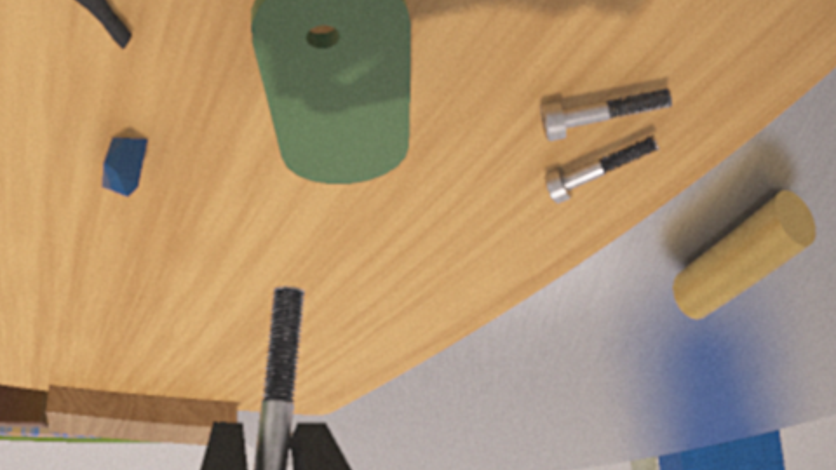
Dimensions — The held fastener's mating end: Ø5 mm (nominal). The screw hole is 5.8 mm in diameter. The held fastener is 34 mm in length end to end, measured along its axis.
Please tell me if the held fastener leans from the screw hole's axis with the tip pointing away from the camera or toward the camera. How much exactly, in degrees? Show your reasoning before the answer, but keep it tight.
If it were straight, the held fastener would be seen about 68° from end-on
It's seen about 74° from end-on
Its rear end leans 74 - 68 = 6° away from the camera, so its tip points toward the camera
Final answer: 6° toward

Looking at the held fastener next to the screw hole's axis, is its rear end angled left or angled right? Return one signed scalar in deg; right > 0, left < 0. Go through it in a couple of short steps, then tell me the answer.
Tip at [289, 290]
20 mm back along its center line: [275, 422]
If it were straight, that would be at [290, 420]
The difference has a component of 15.2 px left
At about 7.04 px/mm, that's 15.2 / 7.04 = 2.2 mm
Its rear end leans asin(2.2 / 20) = 6° that way, so its tip points right
Final answer: -6

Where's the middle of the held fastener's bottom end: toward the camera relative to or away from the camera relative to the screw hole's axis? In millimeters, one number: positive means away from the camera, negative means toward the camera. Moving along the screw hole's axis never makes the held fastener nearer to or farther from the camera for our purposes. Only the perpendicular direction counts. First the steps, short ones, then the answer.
Tip at [289, 290], screw hole at [323, 37]
Gap along the axis ≈ 40.2 mm
Pushed straight in, it lands at [282, 80]
Its miss has a component of 40.7 px away from the camera
Scale that way ≈ 3.75 px/mm
Offset = 40.7 / 3.75 = 10.9 mm
Final answer: +10.9

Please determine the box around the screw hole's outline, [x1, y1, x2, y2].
[305, 25, 340, 48]

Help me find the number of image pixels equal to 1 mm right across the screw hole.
6.0

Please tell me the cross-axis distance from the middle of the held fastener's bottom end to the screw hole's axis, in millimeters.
13.2
